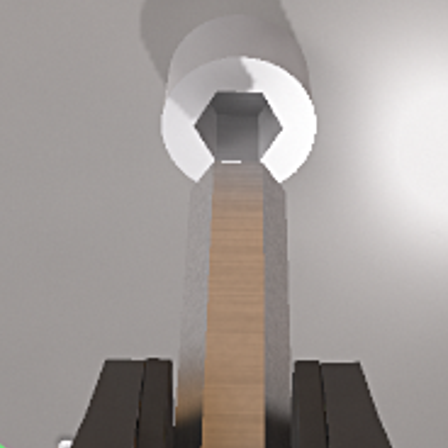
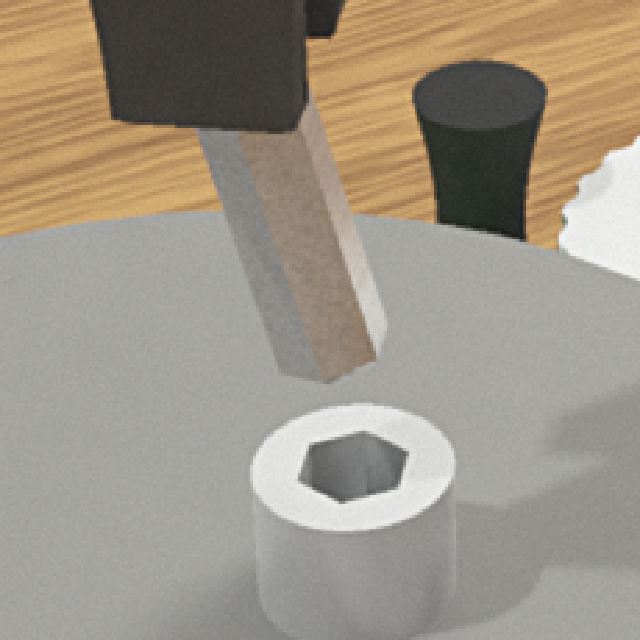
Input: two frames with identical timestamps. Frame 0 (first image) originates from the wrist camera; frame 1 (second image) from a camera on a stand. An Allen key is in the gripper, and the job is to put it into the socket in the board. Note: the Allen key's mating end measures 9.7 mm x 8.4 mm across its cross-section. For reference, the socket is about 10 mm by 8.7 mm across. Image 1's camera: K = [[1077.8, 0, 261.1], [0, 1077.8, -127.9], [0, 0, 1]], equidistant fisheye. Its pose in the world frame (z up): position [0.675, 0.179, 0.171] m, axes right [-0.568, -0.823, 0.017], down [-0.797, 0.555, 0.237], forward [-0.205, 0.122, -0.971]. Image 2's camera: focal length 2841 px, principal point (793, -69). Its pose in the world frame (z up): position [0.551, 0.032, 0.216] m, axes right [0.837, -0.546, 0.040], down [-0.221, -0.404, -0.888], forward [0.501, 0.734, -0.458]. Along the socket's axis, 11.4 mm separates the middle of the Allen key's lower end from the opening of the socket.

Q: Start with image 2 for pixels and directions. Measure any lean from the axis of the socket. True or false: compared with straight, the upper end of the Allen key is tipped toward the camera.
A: False
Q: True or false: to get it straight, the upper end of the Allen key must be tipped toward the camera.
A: True
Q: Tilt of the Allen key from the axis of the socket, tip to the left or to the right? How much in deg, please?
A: Right, 14°
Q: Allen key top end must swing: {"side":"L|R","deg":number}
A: {"side":"R","deg":14}
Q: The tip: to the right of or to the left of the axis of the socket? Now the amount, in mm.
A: Left, 1.0 mm
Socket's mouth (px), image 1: (238, 127)
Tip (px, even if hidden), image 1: (238, 187)
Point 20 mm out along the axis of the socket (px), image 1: (237, 223)
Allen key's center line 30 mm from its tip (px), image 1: (233, 436)
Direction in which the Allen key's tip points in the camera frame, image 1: [0.00, -0.47, 0.88]
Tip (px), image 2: (336, 355)
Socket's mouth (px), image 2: (353, 466)
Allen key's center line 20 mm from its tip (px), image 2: (267, 151)
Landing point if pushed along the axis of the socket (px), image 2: (340, 465)
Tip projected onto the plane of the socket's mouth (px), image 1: (238, 135)
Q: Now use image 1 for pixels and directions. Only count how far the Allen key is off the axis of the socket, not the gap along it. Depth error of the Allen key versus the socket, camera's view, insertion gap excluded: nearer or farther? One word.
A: farther
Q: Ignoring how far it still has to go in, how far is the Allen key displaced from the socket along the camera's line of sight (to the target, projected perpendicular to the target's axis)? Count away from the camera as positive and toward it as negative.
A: +1.1 mm
